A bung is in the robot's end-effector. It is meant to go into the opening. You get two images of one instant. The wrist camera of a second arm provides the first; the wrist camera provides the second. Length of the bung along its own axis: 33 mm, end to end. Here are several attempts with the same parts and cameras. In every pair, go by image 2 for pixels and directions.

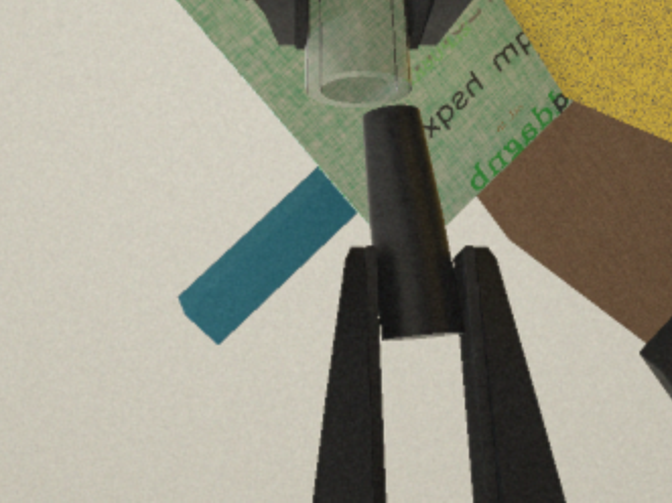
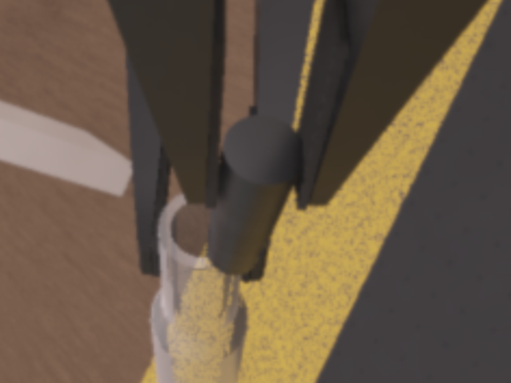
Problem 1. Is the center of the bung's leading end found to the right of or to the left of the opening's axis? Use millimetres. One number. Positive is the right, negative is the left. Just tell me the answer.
5.5
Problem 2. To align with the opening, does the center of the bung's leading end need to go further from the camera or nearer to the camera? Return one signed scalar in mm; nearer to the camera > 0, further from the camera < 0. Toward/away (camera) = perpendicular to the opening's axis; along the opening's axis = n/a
-5.3

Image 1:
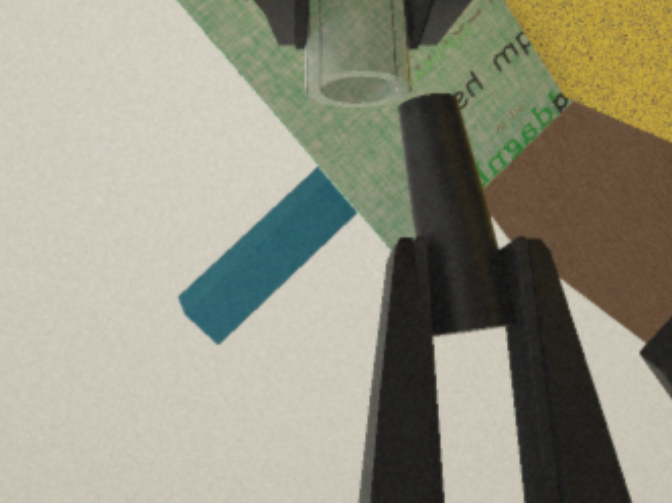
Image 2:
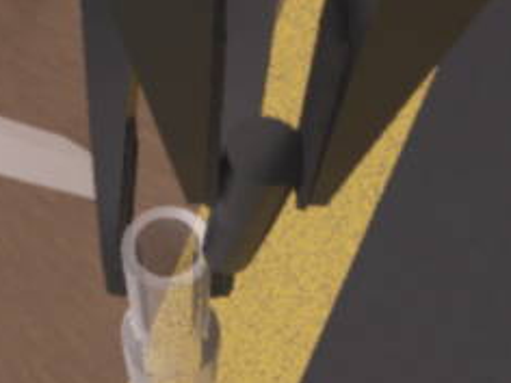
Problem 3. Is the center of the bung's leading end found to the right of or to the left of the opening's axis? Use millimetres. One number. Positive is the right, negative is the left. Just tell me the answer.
10.7
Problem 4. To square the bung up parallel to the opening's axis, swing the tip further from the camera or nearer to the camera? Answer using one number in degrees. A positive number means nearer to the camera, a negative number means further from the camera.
0
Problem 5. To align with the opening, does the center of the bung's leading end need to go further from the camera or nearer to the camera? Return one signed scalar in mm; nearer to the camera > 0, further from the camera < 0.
-1.3
